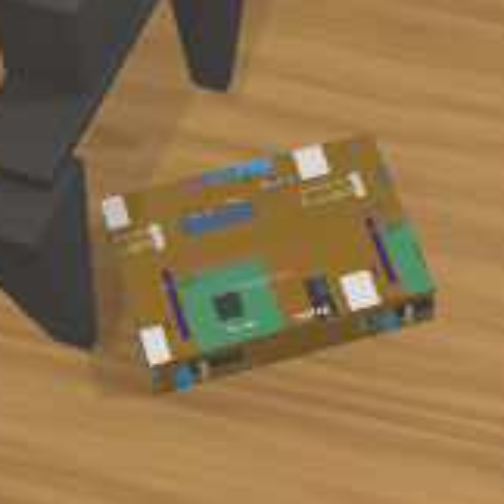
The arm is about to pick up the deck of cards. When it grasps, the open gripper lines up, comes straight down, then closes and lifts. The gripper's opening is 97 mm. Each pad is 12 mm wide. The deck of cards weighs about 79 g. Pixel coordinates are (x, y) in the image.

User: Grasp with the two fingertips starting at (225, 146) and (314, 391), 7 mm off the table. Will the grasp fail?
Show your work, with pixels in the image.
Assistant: Way in: clear.
The fingers overlap it by 11 mm from their tips.
Width at the pads: 62 mm
Once gripped, the pads press on it head-on.
Weight: about 79 g
Center of mass: (266, 259), 1 mm horizontally from the middle of where it's gripped
The pads can hold that.
Answer: No.
